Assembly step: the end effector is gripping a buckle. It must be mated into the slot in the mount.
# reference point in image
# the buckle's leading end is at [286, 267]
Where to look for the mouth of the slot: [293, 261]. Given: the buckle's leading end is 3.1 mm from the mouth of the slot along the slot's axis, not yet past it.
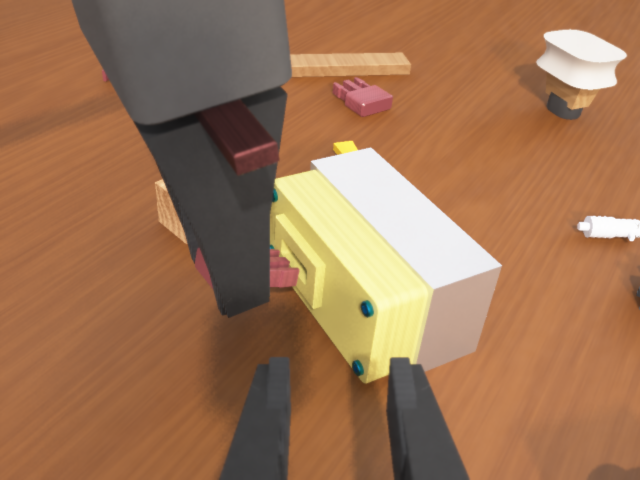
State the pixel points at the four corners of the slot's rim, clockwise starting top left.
[281, 237], [307, 270], [306, 286], [280, 253]
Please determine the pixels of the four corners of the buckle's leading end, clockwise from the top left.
[277, 249], [299, 269], [296, 286], [274, 265]
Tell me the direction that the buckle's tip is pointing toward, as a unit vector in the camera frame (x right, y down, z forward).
[0.84, -0.01, 0.54]
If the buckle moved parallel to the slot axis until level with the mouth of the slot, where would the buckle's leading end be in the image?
[293, 265]
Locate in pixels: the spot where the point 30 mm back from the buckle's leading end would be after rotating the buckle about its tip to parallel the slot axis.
[216, 287]
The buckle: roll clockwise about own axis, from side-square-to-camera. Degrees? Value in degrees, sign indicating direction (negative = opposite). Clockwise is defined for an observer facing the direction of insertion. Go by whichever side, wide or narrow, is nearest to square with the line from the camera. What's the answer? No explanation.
26.7
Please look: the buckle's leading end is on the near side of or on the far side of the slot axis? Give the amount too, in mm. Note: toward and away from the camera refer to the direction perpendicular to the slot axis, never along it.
far side, 1 mm
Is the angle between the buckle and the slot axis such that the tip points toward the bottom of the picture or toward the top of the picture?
down
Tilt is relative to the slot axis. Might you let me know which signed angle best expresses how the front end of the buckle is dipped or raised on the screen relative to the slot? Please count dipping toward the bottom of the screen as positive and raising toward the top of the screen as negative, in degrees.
+12.5°
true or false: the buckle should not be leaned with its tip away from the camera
true
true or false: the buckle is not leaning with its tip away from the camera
false
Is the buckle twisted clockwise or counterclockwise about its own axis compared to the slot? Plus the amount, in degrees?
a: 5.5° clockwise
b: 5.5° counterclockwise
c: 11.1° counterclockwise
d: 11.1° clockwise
c
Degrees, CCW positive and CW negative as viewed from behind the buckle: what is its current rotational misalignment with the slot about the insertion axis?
11.1°
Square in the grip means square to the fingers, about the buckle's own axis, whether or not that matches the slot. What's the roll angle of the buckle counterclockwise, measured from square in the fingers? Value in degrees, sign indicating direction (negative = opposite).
11.1
